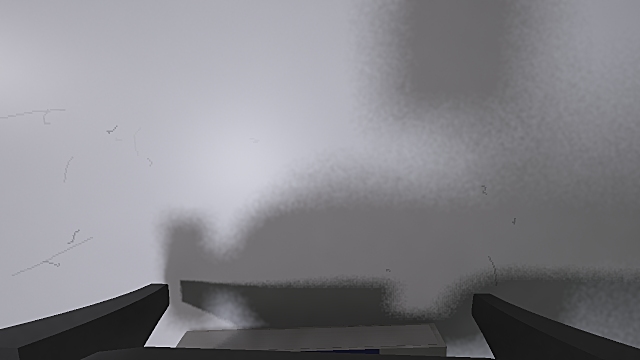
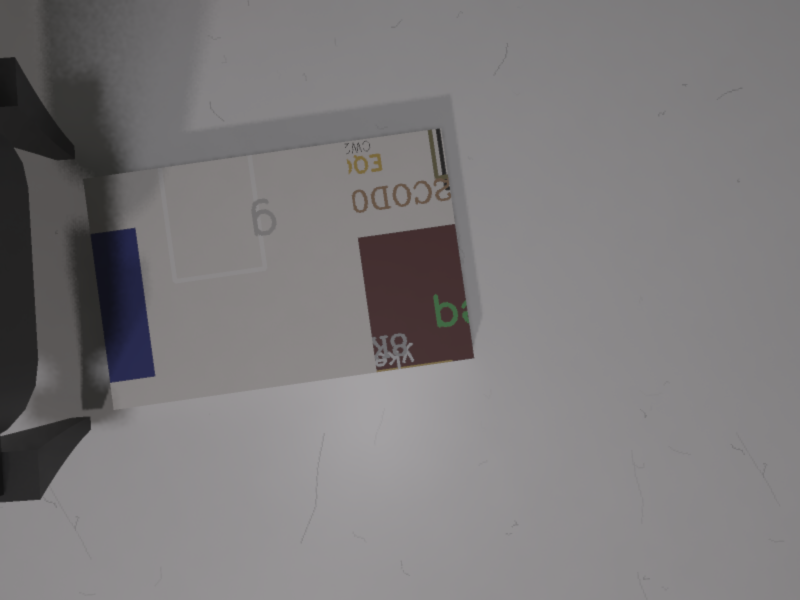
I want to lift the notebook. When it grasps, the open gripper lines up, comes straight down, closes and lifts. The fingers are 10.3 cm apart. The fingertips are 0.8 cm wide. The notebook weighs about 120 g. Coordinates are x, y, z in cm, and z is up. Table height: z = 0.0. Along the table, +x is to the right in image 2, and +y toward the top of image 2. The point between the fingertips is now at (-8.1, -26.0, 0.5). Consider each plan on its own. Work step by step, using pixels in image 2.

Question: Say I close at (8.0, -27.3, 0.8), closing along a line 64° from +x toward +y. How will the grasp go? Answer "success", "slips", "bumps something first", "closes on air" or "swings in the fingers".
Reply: Open fingertips: (421, 441) and (535, 204)
Their height above the table: 0.8 cm
Way in: clear.
The fingers overlap it by 0.4 cm from their tips.
They meet a corner or a slope.
That's too steep for friction to hold.
Answer: slips

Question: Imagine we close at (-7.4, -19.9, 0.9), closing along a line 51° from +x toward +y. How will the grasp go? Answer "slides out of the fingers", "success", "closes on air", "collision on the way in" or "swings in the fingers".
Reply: Open fingertips: (3, 234) and (172, 33)
Their height above the table: 0.9 cm
Way in: clear.
Between the pads: nothing. They close 0.9 cm to the side of it.
Answer: closes on air

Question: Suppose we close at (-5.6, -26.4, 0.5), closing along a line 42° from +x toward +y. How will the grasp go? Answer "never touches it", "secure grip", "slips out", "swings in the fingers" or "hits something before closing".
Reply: Open fingertips: (39, 383) and (232, 211)
Their height above the table: 0.5 cm
Way in: a finger hits the notebook at (229, 194).
Answer: hits something before closing
